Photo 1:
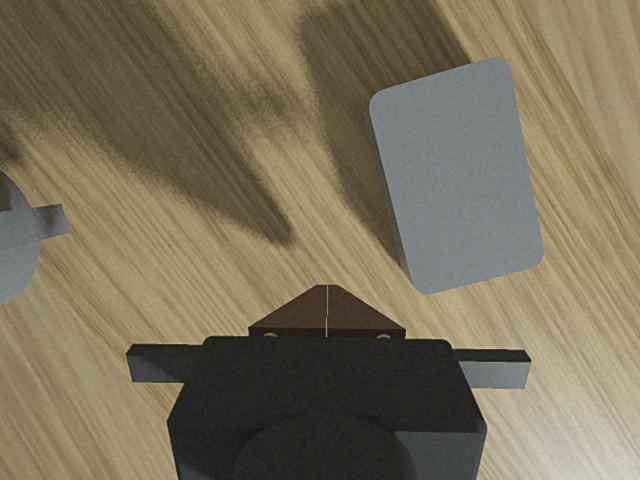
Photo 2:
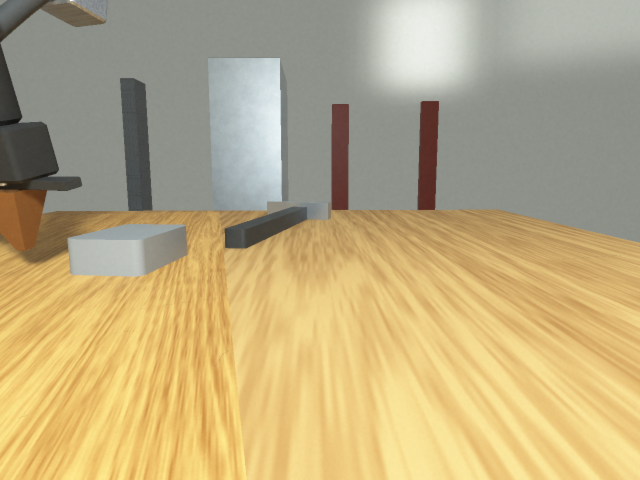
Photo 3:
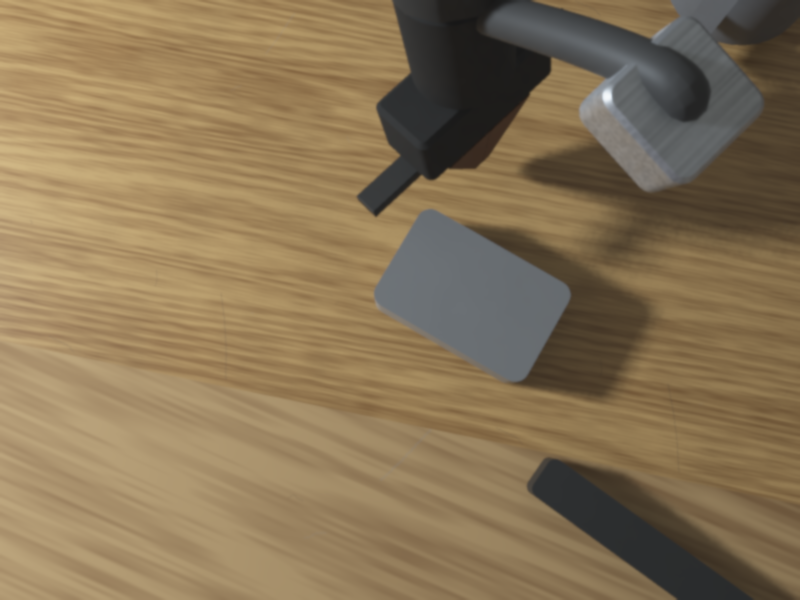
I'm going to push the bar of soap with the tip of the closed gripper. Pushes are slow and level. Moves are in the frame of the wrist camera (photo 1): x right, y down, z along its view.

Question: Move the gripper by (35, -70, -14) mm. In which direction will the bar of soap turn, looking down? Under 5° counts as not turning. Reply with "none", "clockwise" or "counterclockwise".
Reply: clockwise
